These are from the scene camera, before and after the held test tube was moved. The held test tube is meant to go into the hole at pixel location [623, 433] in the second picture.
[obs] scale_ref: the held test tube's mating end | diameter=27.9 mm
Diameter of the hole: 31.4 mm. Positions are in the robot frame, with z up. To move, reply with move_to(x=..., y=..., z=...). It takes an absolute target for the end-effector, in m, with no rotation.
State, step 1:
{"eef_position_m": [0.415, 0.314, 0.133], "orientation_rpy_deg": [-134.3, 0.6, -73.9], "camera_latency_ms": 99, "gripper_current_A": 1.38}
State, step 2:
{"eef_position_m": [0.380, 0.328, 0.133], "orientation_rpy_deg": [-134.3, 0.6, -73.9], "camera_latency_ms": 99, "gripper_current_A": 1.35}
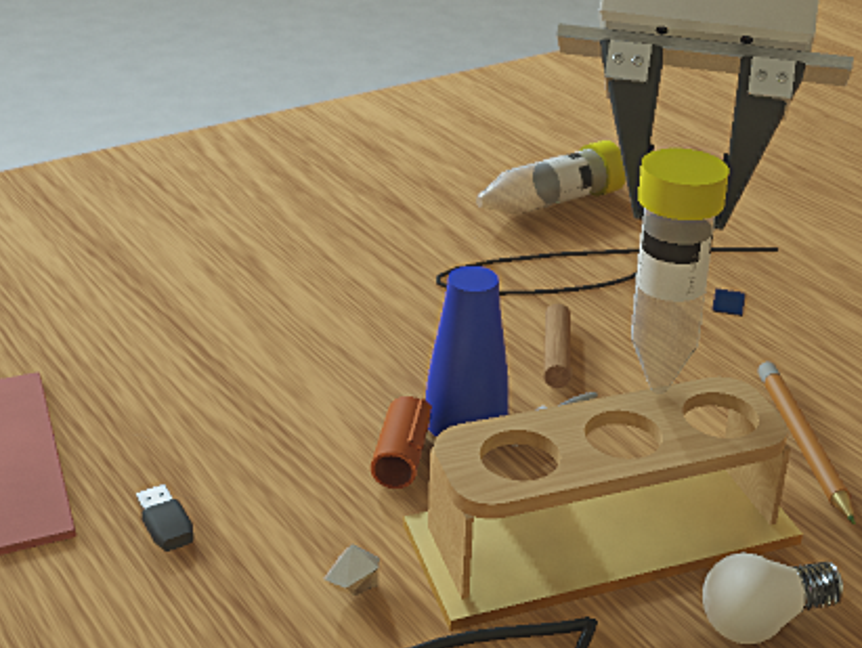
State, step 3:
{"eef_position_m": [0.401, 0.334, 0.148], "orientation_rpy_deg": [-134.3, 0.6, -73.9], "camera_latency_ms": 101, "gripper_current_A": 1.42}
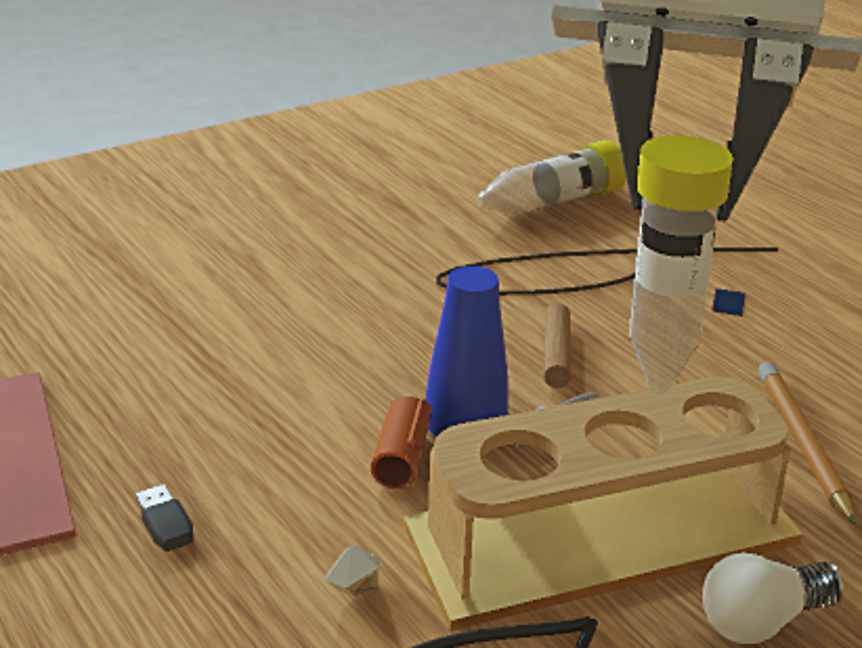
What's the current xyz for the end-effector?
[0.401, 0.334, 0.148]

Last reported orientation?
[-134.3, 0.6, -73.9]

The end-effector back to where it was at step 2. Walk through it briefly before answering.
Now at [0.401, 0.334, 0.148]
Move by [-0.021, -0.006, -0.015]
x: 0.401 - 0.021 = 0.380
y: 0.334 - 0.006 = 0.328
z: 0.148 - 0.015 = 0.133
=> move_to(x=0.380, y=0.328, z=0.133)
